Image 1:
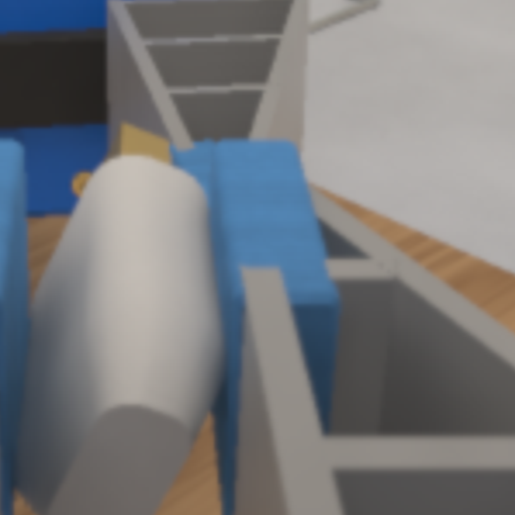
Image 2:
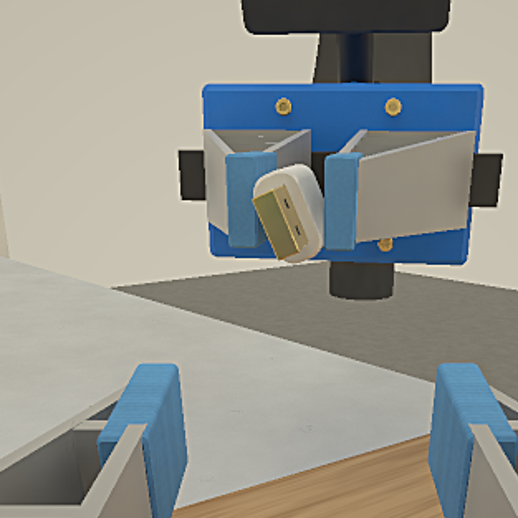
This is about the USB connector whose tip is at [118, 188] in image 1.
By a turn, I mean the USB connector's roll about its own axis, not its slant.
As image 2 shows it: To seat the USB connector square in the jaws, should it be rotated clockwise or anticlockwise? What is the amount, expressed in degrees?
Clockwise, 24°
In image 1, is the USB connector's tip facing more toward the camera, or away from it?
Away
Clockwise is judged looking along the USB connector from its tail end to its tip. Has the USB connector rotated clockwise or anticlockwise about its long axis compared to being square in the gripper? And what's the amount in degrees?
Clockwise, 24°
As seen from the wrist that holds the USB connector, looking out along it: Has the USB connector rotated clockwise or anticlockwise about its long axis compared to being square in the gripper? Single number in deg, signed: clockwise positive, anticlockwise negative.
24
